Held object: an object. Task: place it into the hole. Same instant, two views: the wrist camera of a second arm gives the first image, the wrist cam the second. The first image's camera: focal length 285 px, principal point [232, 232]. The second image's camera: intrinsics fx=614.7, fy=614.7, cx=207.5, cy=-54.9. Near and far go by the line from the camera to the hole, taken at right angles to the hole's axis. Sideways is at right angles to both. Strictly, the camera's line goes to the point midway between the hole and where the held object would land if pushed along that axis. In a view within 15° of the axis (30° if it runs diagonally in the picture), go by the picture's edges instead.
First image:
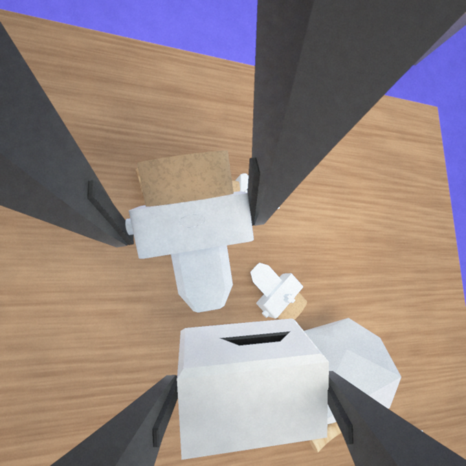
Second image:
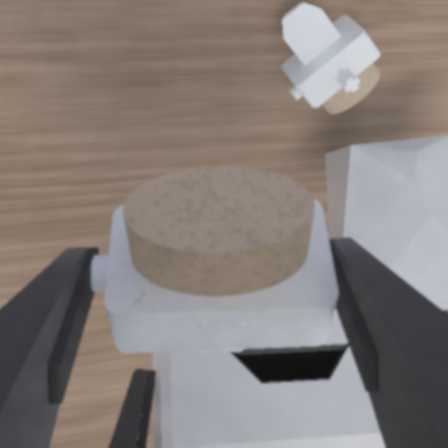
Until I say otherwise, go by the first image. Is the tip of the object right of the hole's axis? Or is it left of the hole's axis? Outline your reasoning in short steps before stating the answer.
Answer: Tip at [208, 309], hole at [257, 338]
Gap along the axis ≈ 13.8 mm
Pushed straight in, it lands at [210, 345]
Its miss has a component of 47.6 px left
Scale that way ≈ 2.72 px/mm
Offset = 47.6 / 2.72 = 17.5 mm
Answer: Left
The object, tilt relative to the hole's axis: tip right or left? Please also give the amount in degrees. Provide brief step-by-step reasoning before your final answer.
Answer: Tip at [208, 309]
50 mm back along its center line: [184, 165]
If it were straight, that would be at [203, 164]
The difference has a component of 18.0 px left
At about 3.08 px/mm, that's 18.0 / 3.08 = 5.8 mm
Its tail end leans asin(5.8 / 50) = 7° that way, so its tip points right
Answer: Right, 7 deg
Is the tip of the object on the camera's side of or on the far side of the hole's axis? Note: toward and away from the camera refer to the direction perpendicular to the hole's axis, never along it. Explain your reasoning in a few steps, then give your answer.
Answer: The first image: tip at [208, 309], hole at [257, 338]
The second image: tip at [220, 347], hole at [292, 363]
Let g be the gap along the axis, d the offset away from the first image's camera, and s the offset to the right in the first image
s ≈ -17.5 mm
In the first image it looks 9.5 mm out along the axis: 0.88 g + 0.48 d + 0.04 s = 9.5
In the second image it looks -4.8 mm out along the axis: 0.42 g + 0.81 d + 0.42 s = -4.8
Solving: g = 13.8 mm, d = -4.0 mm
Answer: Camera's side
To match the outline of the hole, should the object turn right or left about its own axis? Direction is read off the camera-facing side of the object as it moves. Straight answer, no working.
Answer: Right
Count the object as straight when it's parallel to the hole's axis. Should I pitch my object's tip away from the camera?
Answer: No.
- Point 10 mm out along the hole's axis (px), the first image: [257, 313]
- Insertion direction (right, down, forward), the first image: [0.02, 0.99, 0.14]
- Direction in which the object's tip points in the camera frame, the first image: [0.14, 0.97, 0.19]
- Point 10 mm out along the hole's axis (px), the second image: [301, 343]
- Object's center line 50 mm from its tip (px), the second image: [219, 216]
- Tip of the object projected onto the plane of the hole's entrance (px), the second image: [213, 376]
